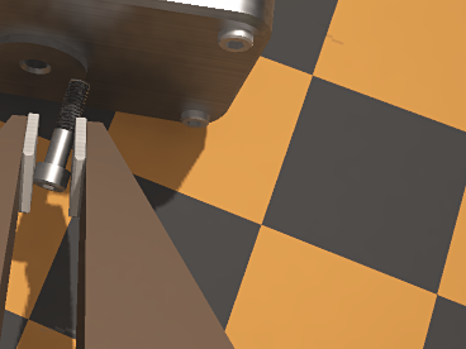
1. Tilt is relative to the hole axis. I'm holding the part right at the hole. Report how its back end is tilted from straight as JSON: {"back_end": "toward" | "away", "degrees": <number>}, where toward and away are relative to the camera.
{"back_end": "away", "degrees": 6.0}
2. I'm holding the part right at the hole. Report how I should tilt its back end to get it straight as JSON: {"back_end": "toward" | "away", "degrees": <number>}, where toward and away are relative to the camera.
{"back_end": "toward", "degrees": 6.0}
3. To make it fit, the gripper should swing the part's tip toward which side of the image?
Left
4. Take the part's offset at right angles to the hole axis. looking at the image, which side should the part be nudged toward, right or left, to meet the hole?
left
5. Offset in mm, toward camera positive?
1.0 mm
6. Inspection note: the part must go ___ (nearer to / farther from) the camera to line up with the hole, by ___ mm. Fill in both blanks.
Farther from, 1.0 mm
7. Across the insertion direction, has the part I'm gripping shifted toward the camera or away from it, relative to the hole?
It has shifted toward the camera.
